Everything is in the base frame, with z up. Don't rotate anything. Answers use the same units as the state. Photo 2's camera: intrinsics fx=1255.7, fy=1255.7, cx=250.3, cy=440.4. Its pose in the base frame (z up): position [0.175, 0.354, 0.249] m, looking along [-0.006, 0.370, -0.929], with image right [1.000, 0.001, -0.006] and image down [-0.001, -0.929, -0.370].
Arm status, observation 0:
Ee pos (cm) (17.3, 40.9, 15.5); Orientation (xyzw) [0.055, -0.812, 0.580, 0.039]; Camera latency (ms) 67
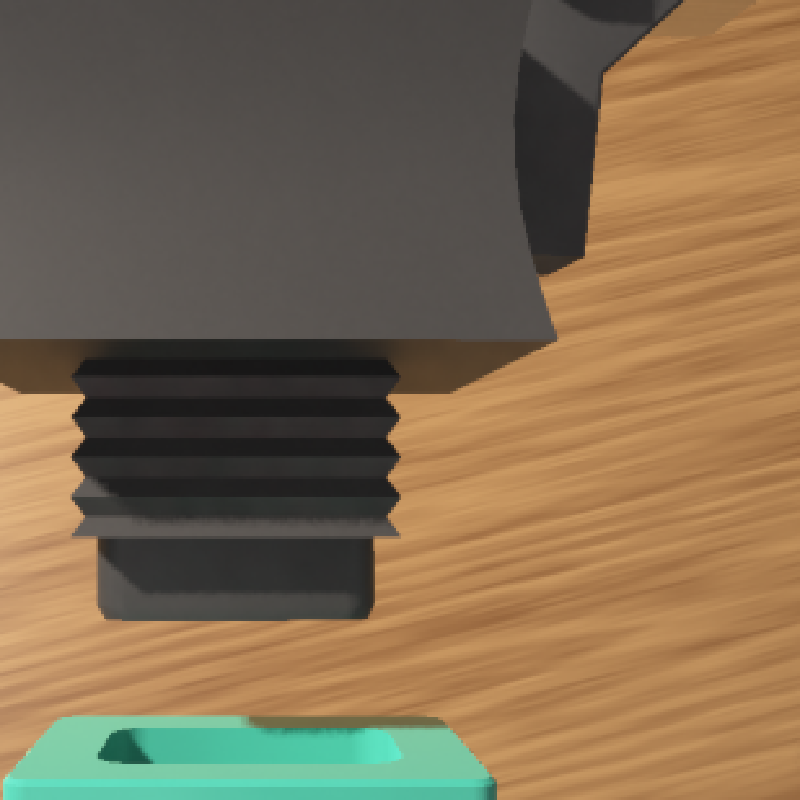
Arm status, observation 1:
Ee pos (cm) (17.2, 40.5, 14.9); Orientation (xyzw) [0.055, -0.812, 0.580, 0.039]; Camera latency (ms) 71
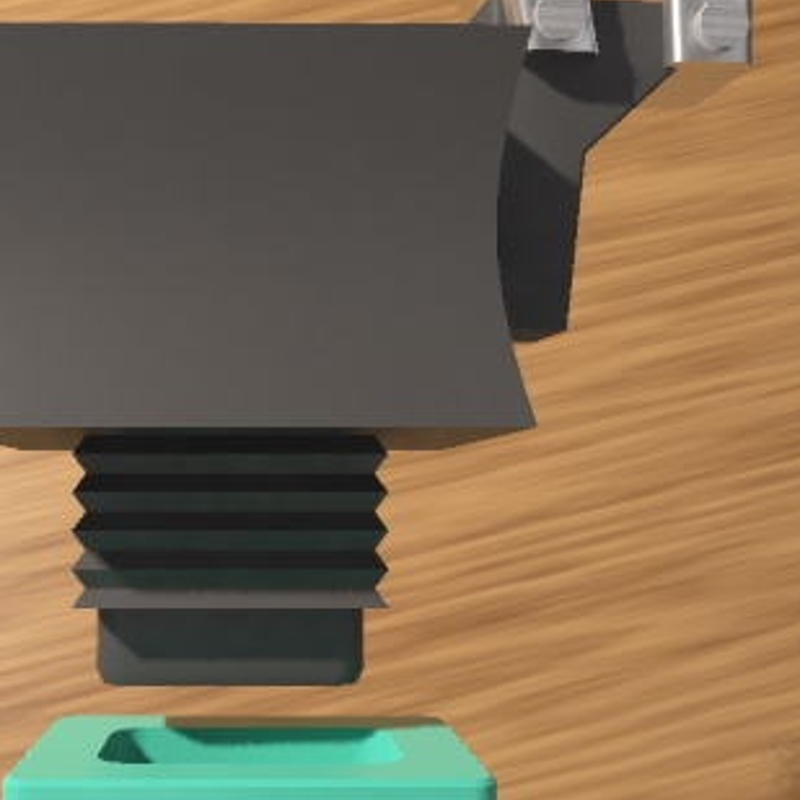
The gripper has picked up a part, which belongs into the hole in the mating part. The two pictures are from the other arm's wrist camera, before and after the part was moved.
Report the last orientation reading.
[0.055, -0.812, 0.580, 0.039]
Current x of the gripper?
17.2
